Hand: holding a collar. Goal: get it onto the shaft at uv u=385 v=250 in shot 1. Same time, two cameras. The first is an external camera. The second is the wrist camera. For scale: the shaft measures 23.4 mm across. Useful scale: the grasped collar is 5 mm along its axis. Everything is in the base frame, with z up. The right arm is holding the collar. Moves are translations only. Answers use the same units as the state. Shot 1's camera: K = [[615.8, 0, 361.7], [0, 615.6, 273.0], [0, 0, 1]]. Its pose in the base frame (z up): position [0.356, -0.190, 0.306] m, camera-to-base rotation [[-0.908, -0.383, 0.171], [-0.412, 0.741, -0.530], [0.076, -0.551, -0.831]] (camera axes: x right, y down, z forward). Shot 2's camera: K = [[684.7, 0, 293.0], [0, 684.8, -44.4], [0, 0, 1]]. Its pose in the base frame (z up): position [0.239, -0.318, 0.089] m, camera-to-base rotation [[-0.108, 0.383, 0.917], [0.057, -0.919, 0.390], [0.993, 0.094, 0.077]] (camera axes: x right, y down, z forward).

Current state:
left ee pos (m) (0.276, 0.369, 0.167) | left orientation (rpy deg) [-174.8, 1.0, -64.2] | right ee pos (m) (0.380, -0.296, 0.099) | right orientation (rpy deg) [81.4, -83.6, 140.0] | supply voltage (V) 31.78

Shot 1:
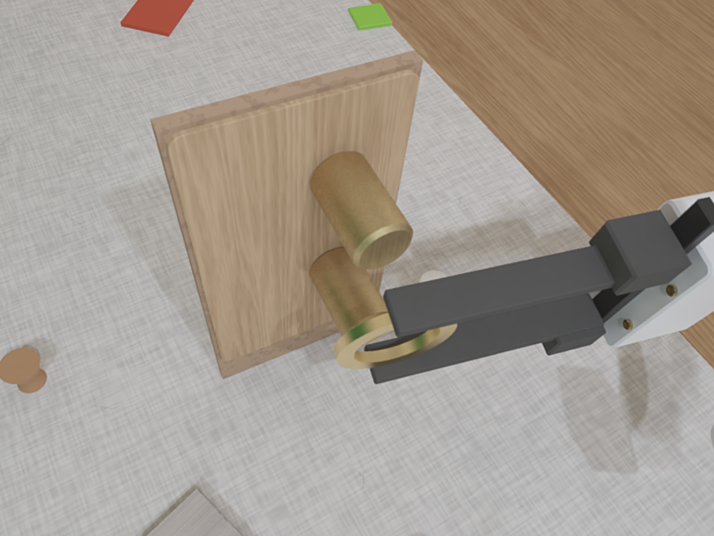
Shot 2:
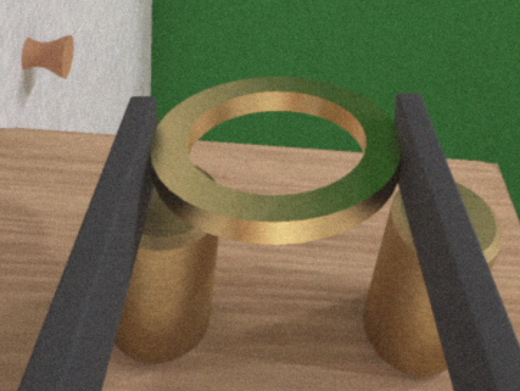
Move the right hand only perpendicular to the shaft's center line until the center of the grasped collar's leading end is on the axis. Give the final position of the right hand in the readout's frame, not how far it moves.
(0.381, -0.295, 0.136)
